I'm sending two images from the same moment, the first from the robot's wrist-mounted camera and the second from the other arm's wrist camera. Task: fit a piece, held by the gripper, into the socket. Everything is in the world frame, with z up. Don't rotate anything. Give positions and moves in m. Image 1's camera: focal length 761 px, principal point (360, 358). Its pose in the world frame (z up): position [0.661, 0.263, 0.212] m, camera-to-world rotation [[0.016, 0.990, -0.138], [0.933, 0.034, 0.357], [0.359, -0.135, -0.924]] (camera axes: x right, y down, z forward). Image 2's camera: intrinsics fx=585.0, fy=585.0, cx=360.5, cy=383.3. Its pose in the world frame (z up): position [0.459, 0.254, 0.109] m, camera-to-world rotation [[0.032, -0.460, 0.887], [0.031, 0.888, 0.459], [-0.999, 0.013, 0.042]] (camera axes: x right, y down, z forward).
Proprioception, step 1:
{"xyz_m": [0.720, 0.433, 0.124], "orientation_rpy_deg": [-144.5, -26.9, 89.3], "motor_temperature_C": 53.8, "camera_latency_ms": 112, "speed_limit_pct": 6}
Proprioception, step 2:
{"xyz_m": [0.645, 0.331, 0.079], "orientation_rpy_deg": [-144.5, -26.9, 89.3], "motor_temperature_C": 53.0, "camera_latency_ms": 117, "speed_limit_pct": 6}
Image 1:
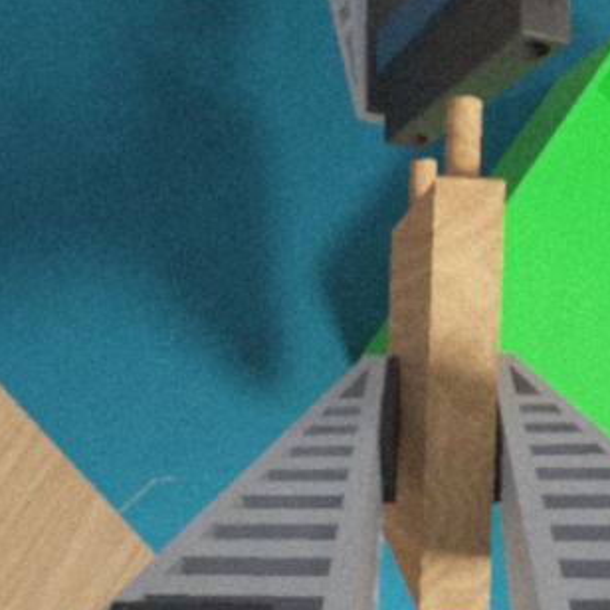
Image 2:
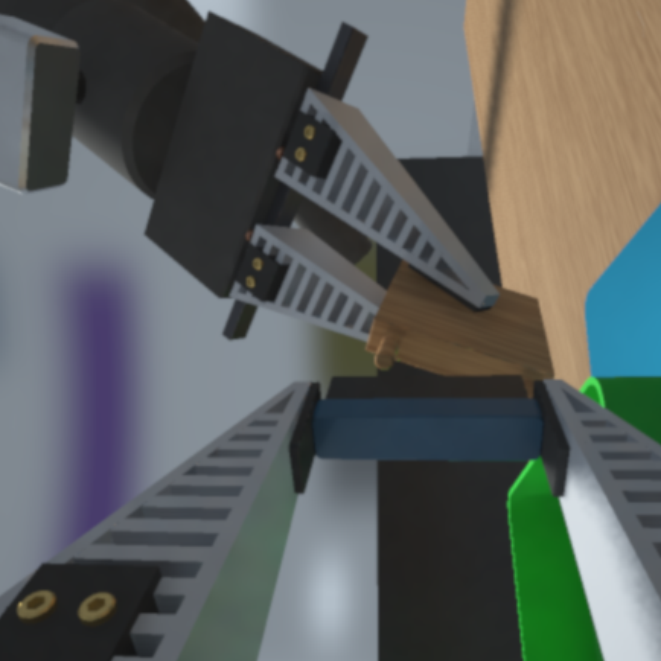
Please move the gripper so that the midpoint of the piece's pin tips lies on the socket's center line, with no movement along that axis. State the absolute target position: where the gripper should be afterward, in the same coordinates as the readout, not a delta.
[0.645, 0.331, 0.087]
